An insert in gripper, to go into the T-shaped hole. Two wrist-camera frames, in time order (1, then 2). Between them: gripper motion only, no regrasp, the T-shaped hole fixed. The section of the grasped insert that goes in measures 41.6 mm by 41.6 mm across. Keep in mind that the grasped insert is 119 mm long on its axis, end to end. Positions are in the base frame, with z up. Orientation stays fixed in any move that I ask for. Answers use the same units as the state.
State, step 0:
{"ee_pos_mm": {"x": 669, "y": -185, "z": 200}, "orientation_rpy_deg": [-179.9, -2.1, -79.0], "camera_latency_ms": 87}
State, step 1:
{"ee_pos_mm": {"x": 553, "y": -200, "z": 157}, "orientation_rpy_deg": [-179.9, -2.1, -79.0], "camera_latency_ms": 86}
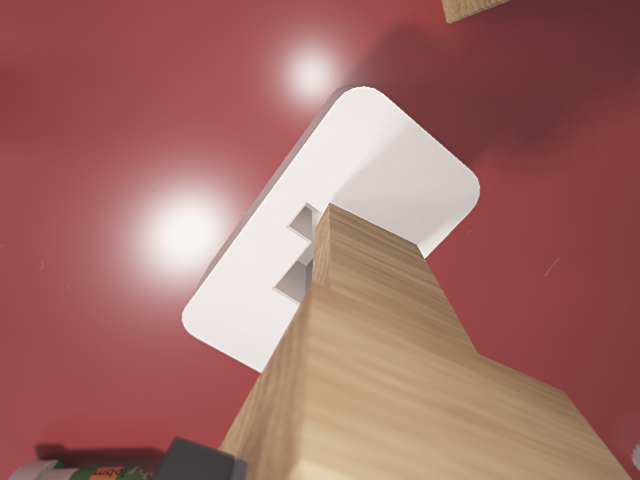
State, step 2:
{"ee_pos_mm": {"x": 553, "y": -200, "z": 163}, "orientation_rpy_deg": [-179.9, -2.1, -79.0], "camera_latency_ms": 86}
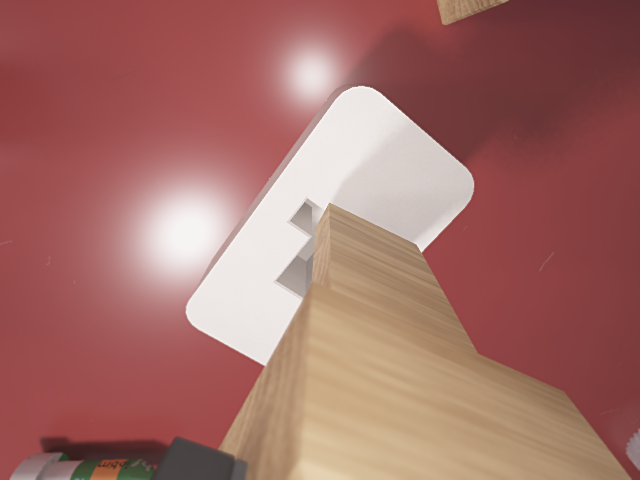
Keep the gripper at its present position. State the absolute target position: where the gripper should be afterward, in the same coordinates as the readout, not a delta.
{"x": 553, "y": -200, "z": 163}

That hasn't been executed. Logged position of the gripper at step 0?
{"x": 669, "y": -185, "z": 200}

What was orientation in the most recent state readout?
[-179.9, -2.1, -79.0]

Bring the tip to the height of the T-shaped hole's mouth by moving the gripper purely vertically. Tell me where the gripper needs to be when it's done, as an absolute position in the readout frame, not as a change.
{"x": 553, "y": -200, "z": 152}
